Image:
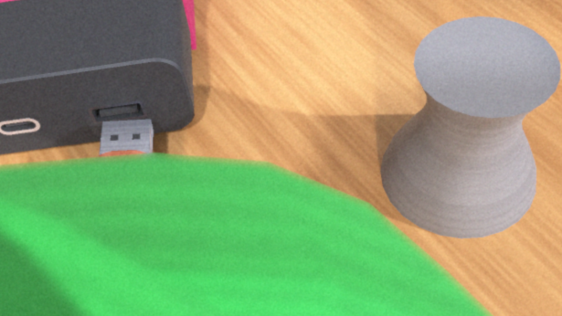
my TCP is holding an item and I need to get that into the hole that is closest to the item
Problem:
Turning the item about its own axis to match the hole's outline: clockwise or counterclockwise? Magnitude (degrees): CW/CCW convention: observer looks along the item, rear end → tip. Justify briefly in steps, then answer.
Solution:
Across its tip, its midline runs from (103, 127) to (152, 124)
Matched to the hole, that would run from (104, 128) to (151, 122)
So it's rolled about 6° clockwise
=> Counterclockwise, 6°

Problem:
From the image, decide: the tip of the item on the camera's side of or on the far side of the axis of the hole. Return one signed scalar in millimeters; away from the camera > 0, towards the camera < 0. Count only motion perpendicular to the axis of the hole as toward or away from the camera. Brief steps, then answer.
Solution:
Tip at (128, 125), hole at (117, 112)
Gap along the axis ≈ 3.1 mm
Pushed straight in, it lands at (128, 116)
Its miss has a component of 3.3 px away from the camera
Scale that way ≈ 2.64 px/mm
Offset = 3.3 / 2.64 = 1.2 mm
=> 1.2

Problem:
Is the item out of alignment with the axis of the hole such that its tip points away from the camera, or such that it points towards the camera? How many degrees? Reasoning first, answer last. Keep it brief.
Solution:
Tip at (128, 125)
10 mm back along its center line: (125, 156)
If it were straight, that would be at (127, 157)
The difference has a component of 0.9 px towards the camera
At about 2.54 px/mm, that's 0.9 / 2.54 = 0.4 mm
Its rear end leans asin(0.4 / 10) = 2° that way, so its tip points away from the camera
=> Away, 2°

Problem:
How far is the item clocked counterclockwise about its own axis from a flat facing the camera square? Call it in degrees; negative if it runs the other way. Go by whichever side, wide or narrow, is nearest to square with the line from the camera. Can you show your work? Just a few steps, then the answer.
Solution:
Across its tip, its midline runs from (103, 127) to (152, 124)
Square to the camera, that would run from (103, 123) to (152, 127)
So it's rolled about 11° counterclockwise
=> 11
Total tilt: 3°
